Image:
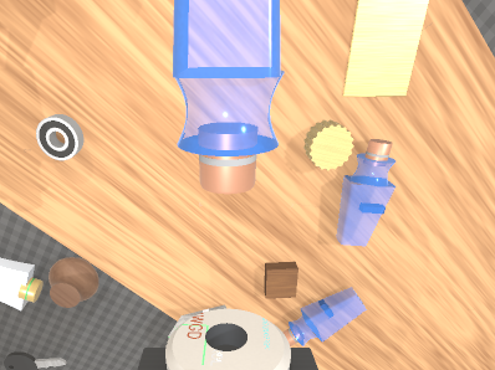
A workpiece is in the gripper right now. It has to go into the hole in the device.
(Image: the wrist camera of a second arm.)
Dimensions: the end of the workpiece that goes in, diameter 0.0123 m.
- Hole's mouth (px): (226, 336)

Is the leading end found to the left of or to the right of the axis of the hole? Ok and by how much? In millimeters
0 mm

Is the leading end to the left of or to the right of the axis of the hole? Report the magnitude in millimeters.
0 mm
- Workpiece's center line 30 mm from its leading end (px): (228, 18)
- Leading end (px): (227, 185)
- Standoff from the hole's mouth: 45 mm
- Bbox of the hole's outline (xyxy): [205, 323, 247, 351]
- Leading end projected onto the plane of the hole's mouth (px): (226, 336)

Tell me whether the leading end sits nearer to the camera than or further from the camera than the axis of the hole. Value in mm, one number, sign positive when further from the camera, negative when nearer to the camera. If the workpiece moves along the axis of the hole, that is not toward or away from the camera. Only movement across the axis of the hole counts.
0
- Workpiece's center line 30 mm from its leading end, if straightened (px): (228, 18)
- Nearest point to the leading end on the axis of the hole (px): (227, 185)
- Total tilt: 0 degrees
